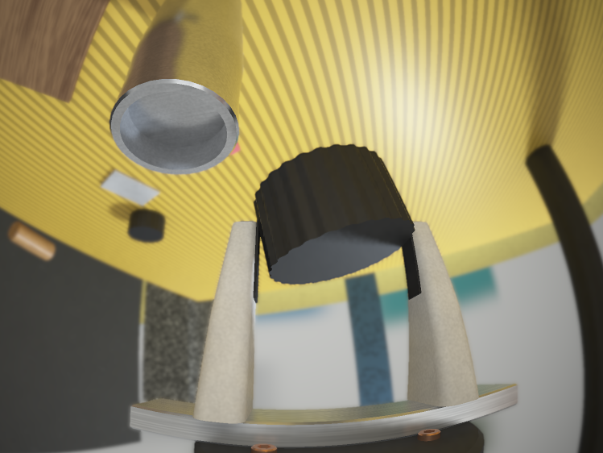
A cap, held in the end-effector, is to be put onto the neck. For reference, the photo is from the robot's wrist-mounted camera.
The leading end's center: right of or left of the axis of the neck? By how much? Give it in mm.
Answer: 40 mm right
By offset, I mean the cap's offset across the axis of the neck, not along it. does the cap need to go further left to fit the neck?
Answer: yes
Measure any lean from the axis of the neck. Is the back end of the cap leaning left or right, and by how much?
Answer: Right, 8°
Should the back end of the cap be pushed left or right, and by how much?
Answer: Left, 8°
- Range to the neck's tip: 7.9 cm
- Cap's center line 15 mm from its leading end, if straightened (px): (330, 239)
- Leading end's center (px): (321, 191)
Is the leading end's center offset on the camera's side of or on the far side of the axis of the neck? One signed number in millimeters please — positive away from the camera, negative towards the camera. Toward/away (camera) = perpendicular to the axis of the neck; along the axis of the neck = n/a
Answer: 16
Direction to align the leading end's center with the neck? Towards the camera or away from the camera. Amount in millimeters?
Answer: 16 mm towards
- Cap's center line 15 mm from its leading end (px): (337, 237)
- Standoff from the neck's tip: 10 mm
